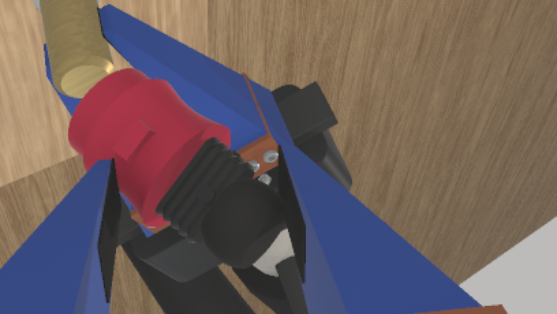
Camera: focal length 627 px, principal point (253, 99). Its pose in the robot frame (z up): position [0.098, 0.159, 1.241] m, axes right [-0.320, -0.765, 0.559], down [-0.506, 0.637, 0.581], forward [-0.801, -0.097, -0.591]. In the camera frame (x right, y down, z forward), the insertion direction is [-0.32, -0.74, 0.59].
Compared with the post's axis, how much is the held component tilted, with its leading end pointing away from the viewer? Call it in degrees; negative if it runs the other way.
-2
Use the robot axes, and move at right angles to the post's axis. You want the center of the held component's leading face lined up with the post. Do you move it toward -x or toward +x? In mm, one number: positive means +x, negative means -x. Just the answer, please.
-4.5
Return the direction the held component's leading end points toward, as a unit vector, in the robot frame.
[0.22, 0.19, -0.96]
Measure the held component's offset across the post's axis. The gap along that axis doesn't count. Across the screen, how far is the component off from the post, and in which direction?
4.3 mm to the right
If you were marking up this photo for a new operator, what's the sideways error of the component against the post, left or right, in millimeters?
Right, 4.3 mm
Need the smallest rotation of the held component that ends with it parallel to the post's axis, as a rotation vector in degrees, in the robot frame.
[-28, 12, -4]
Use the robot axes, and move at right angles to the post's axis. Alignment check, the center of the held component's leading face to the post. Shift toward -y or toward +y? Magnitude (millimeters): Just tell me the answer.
+y, 6.3 mm
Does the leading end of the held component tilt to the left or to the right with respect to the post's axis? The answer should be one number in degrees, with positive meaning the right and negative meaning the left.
-31
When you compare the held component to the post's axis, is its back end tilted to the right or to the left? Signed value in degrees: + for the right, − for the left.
+31
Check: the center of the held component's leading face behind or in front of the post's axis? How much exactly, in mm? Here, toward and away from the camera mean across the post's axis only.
in front, 6.7 mm
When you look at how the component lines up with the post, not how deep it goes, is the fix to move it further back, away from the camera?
Yes
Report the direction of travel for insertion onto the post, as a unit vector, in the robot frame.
[0.00, -0.29, -0.96]
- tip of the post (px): (85, 82)
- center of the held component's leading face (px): (108, 110)
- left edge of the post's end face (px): (61, 87)
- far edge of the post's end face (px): (89, 97)
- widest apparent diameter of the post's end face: 49 px
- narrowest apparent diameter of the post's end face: 32 px
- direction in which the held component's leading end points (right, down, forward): [-0.75, -0.54, 0.37]
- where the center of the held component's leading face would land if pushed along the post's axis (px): (97, 63)
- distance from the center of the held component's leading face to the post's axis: 7.9 mm
